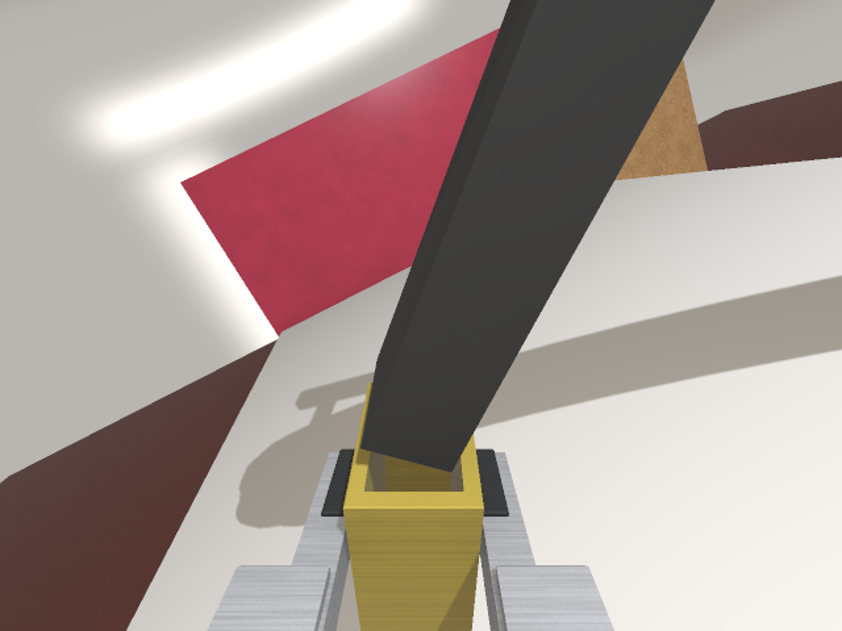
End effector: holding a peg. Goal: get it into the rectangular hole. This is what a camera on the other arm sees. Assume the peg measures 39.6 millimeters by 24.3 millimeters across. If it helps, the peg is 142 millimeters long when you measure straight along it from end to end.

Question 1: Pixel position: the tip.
(409, 408)

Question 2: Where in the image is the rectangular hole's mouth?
(415, 433)

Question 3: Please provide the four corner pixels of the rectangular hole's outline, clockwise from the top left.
(379, 390), (454, 390), (464, 491), (363, 491)

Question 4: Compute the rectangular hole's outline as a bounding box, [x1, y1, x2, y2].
[363, 390, 464, 491]

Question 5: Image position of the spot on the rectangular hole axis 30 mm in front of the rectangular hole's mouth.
(414, 344)

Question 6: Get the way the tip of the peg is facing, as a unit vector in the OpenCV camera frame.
[-0.34, 0.83, 0.44]

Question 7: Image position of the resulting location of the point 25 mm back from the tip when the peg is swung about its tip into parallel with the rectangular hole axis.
(407, 335)

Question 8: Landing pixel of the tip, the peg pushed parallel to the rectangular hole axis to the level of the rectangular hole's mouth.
(409, 420)

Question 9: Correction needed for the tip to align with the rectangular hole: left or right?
Right

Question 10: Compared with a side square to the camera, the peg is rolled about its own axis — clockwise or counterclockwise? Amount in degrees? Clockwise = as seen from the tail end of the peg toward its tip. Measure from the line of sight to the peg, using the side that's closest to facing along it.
14° counterclockwise

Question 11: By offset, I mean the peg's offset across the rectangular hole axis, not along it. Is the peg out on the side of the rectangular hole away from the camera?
Yes

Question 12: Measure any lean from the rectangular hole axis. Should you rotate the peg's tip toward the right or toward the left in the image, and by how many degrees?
Toward the right, 20°

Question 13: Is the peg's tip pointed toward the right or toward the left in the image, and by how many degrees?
Toward the left, 20°

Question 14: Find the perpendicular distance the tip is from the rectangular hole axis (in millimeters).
5.8
